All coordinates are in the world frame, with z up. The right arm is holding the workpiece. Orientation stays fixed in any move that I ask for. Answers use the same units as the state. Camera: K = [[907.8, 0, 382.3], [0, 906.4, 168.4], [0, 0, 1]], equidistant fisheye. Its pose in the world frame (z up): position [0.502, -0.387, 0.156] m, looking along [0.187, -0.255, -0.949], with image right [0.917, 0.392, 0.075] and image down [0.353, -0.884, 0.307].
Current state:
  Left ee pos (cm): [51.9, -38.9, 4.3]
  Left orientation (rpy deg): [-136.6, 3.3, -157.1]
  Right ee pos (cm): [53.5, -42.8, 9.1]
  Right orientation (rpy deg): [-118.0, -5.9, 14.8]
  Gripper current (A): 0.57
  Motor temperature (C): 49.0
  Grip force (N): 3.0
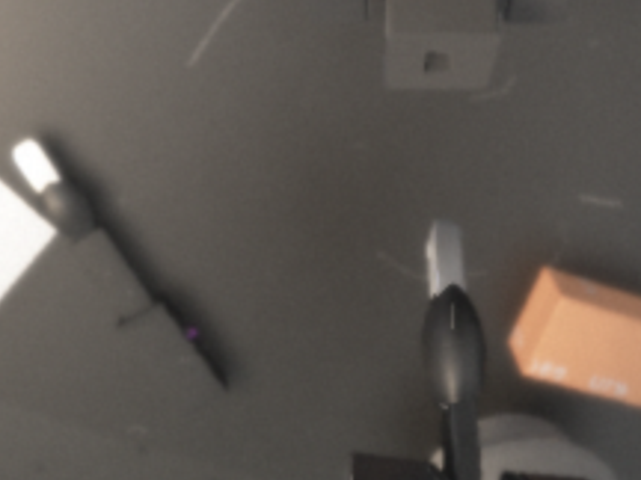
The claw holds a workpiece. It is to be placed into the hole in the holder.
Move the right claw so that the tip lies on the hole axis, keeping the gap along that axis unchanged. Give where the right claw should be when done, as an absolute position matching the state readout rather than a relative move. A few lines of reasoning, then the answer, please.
Now at [53.5, -42.8, 9.1]
Move by [0.1, -0.1, -0.1]
x: 53.5 + 0.1 = 53.6
y: -42.8 - 0.1 = -42.9
z: 9.1 - 0.1 = 9.0
Final answer: [53.6, -42.9, 9.0]
